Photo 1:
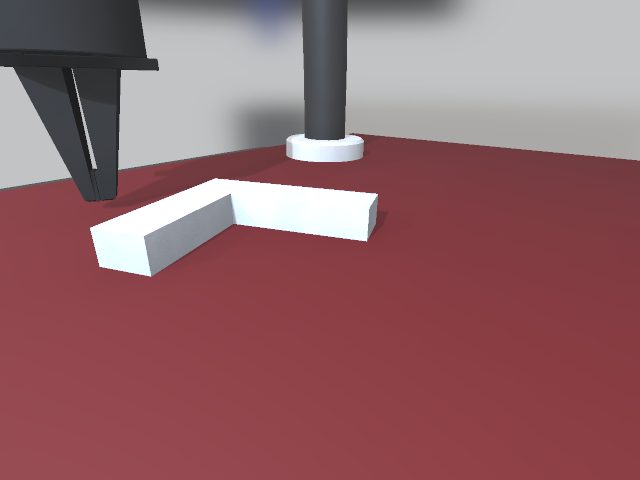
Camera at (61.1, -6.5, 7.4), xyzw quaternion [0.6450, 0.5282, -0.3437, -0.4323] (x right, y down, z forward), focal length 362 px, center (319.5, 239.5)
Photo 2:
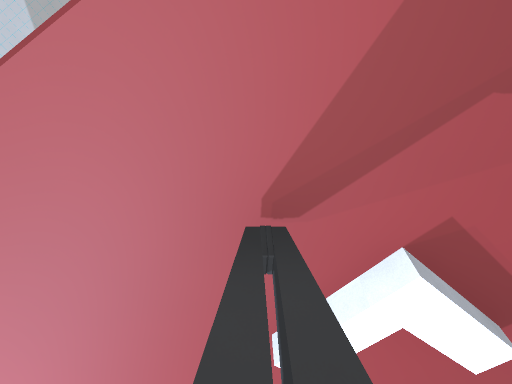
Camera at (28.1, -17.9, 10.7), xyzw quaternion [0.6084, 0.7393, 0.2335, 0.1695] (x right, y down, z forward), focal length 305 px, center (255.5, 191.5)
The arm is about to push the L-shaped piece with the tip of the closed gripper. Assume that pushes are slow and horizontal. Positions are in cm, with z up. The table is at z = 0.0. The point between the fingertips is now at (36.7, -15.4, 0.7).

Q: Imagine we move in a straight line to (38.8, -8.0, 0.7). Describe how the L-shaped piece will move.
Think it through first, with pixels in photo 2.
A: The push goes from (264, 233) to (397, 284).
In photo 2, it goes mostly right.
The center of mass is at (399, 323). Projected to the push's height, it's at (397, 319).
The push's line passes above the center of mass.
Pushing right, above the center of mass, turns it clockwise.
Answer: It slides, and turns clockwise by about 15° (seen from above).

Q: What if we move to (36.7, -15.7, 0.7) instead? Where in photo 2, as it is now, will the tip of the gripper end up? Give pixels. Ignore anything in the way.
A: (258, 232)

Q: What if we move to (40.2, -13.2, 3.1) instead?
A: (298, 334)
